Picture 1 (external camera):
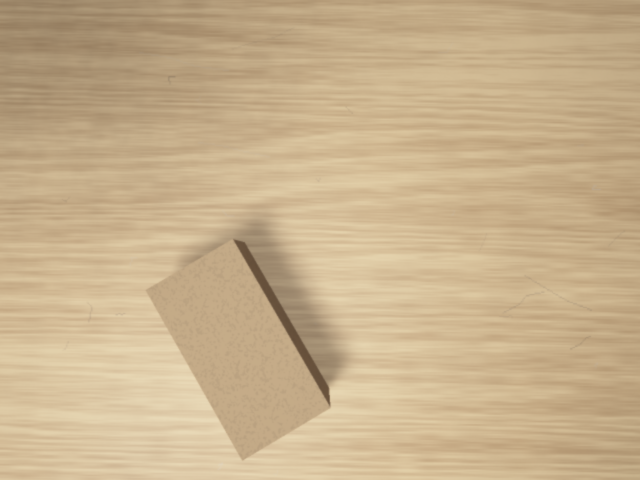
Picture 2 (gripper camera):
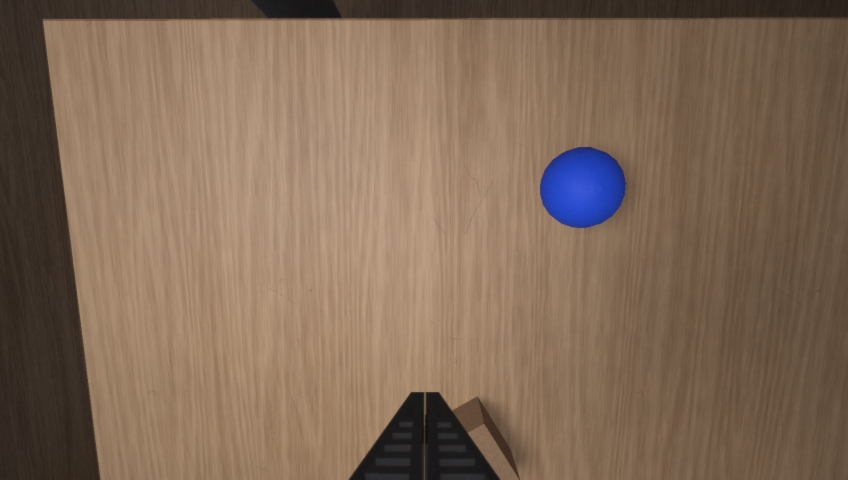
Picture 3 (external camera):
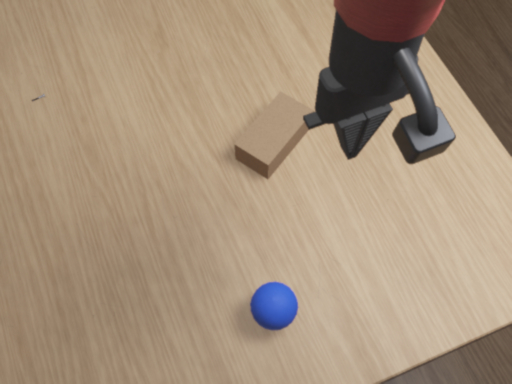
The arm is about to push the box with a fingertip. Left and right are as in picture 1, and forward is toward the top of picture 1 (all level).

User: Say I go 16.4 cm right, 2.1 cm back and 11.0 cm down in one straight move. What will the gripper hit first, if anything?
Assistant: Nothing
